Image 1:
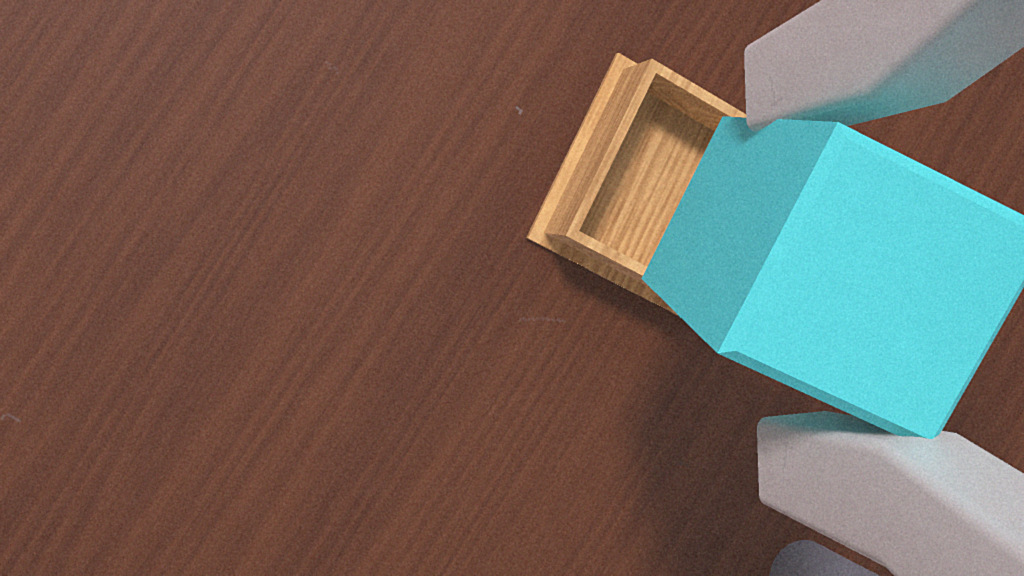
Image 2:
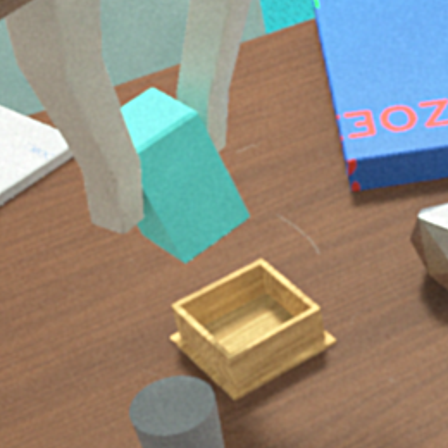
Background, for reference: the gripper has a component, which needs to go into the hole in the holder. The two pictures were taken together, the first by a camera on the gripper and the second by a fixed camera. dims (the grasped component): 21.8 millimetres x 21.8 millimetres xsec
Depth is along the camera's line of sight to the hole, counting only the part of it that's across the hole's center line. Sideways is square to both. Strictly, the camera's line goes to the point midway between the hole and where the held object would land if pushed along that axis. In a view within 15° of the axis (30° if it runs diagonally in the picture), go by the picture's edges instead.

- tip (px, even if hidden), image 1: (756, 234)
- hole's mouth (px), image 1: (689, 191)
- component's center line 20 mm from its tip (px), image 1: (816, 261)
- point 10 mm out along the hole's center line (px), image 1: (718, 191)
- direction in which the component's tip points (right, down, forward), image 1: [-0.05, -0.19, 0.98]
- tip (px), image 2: (197, 228)
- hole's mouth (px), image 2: (245, 306)
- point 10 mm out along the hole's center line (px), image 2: (239, 280)
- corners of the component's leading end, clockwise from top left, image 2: (149, 237), (207, 195), (246, 219), (187, 262)
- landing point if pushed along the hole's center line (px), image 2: (219, 314)
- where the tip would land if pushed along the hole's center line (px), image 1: (657, 226)
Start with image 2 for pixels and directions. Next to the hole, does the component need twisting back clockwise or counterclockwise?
clockwise
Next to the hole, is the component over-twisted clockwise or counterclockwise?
counterclockwise
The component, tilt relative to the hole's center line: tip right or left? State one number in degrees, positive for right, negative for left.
12
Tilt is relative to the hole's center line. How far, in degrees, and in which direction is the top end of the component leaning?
12° to the left
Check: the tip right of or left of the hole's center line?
left
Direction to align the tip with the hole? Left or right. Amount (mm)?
7.6 mm right
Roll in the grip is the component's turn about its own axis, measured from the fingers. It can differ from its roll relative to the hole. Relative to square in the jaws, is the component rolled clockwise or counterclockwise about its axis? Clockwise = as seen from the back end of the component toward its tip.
clockwise
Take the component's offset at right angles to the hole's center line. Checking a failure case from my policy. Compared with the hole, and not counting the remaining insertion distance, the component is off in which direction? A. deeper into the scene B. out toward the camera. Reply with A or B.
B
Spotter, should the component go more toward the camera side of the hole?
No
